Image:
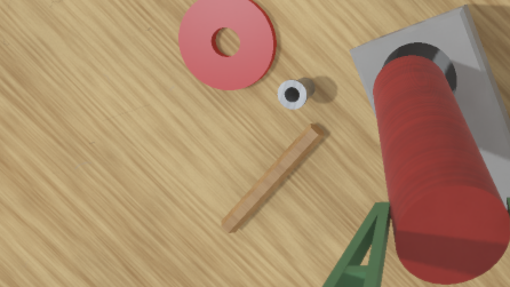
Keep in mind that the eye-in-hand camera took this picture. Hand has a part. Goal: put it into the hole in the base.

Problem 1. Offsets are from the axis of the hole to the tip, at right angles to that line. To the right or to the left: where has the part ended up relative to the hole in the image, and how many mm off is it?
To the left, 2.0 mm

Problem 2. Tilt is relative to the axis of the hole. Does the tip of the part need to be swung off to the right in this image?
Yes.

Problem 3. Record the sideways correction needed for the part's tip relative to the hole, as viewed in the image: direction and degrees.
Right, 14°

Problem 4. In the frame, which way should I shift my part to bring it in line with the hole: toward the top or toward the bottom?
top

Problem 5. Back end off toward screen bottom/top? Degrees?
Toward screen bottom, 13°
